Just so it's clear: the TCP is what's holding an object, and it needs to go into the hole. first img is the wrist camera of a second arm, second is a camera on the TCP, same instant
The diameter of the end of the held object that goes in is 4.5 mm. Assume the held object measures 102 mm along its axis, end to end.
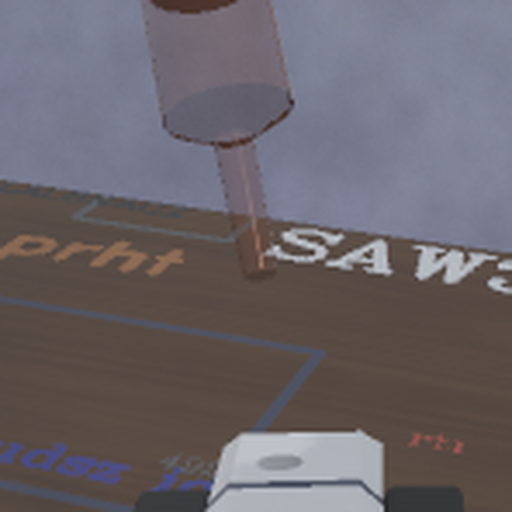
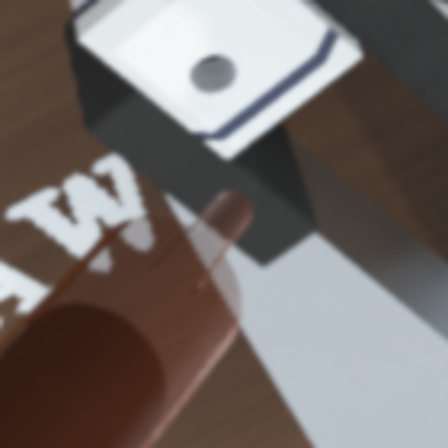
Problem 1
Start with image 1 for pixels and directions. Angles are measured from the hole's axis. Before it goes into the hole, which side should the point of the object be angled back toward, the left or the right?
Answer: It should be angled back toward the left.
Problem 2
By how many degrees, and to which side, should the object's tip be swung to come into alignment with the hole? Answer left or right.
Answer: 8.4 degrees, left
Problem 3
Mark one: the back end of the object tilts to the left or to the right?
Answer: left
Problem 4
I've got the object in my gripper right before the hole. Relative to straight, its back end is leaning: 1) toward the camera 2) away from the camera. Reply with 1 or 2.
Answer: 2
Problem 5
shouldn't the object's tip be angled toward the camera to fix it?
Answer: no
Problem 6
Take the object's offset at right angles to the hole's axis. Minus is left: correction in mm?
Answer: 1.2 mm
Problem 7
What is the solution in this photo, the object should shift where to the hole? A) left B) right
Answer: B
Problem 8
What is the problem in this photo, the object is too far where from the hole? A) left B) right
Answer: A
